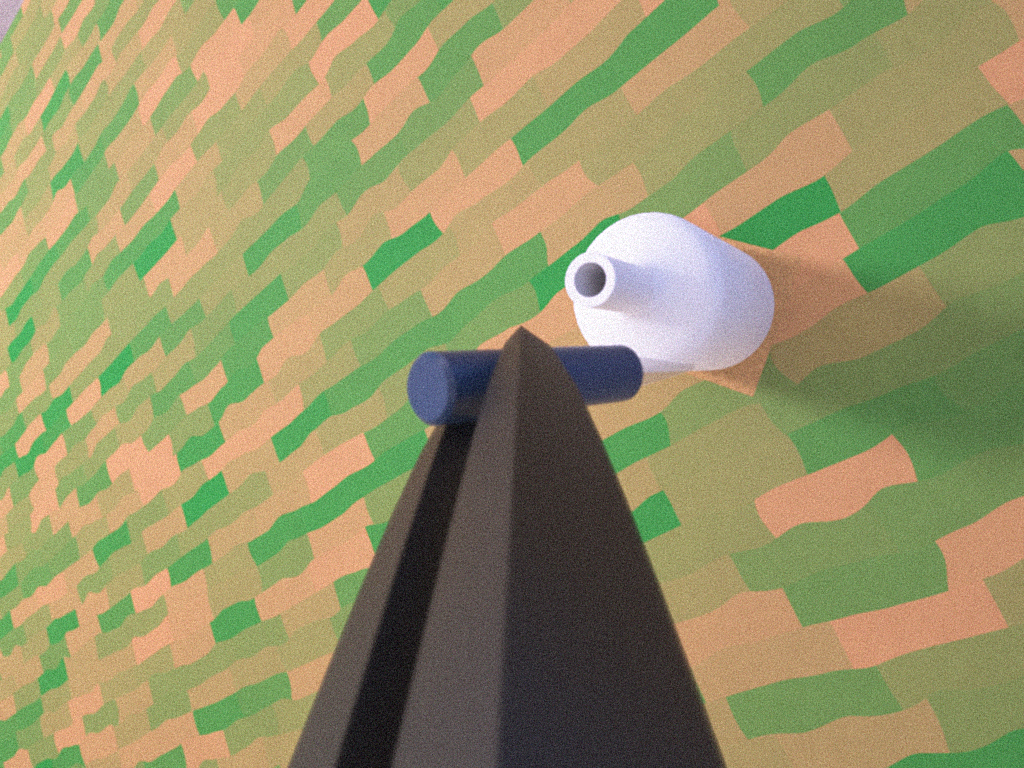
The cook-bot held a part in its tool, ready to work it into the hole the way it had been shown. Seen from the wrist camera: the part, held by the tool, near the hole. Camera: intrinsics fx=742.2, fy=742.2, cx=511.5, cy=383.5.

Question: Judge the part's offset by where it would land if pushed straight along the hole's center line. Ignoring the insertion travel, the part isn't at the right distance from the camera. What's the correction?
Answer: Move it farther from the camera.

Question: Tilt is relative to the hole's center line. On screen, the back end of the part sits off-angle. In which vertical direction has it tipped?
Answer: Down

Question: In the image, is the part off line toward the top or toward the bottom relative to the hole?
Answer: Toward the bottom

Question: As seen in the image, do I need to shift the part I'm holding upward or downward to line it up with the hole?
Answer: upward

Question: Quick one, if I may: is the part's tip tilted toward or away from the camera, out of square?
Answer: Toward

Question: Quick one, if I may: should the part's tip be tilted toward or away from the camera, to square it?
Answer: Away
